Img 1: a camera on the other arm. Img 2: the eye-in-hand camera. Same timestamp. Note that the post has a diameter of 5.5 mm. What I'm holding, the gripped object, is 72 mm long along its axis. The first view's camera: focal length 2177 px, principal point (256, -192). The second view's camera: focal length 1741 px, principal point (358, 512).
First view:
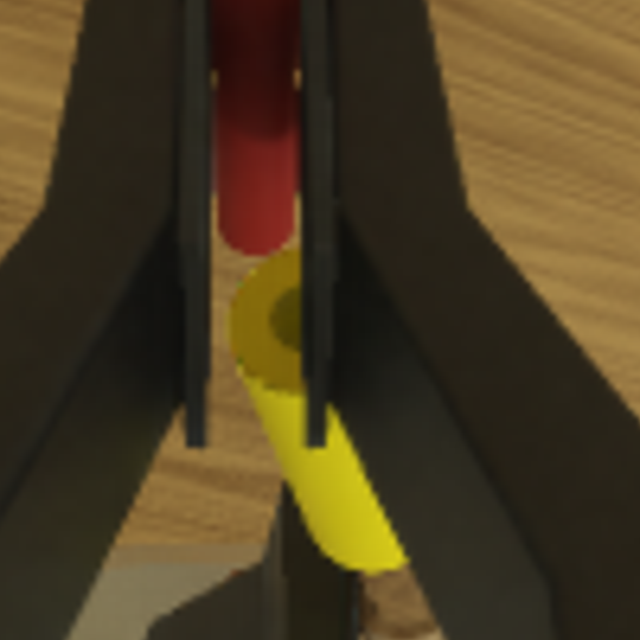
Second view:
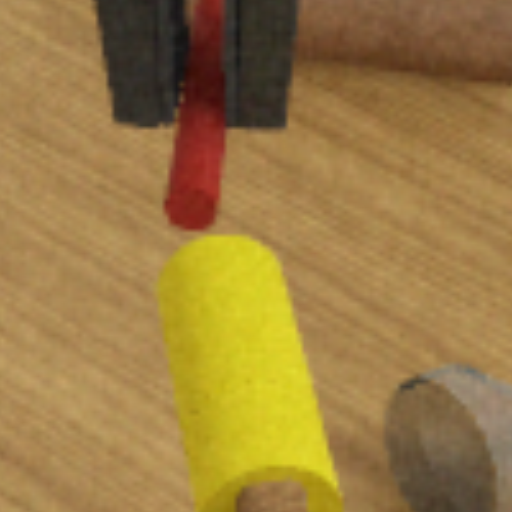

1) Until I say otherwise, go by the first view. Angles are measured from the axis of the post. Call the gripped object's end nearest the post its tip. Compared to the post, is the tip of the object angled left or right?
Left.

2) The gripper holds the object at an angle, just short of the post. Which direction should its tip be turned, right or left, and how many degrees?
Right, 11 degrees

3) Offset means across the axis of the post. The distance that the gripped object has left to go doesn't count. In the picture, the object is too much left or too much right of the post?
Too much right
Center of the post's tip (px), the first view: (255, 221)
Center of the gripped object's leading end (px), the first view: (307, 316)
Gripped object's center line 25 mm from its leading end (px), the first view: (360, 459)
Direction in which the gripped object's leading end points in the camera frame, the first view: [-0.19, -0.65, -0.74]
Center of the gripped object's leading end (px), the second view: (219, 285)
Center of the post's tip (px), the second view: (190, 209)
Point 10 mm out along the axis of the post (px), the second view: (183, 266)
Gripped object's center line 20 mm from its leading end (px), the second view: (248, 417)
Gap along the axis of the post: 13.4 mm
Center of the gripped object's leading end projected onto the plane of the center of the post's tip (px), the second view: (227, 208)
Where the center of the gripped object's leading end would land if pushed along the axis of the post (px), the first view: (310, 224)

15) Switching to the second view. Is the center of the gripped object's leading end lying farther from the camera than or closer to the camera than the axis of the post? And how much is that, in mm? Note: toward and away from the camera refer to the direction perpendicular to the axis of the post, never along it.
0.7 mm closer

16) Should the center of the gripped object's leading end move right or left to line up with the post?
Left

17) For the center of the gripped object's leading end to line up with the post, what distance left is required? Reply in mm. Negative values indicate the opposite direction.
3.8
